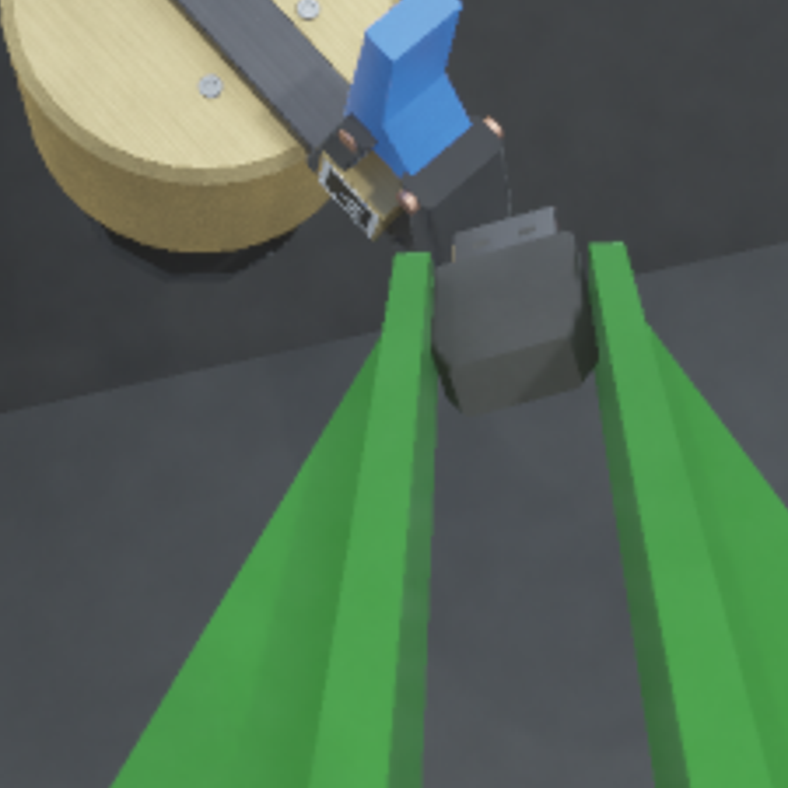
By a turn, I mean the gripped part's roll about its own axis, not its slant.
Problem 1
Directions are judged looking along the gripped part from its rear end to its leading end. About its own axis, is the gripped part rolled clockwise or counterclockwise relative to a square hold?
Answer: counterclockwise
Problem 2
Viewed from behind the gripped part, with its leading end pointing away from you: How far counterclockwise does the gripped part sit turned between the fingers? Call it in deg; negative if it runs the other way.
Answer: 14
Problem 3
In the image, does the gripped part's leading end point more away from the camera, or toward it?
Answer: away
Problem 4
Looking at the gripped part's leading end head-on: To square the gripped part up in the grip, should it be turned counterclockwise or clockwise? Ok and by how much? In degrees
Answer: counterclockwise, 14 deg
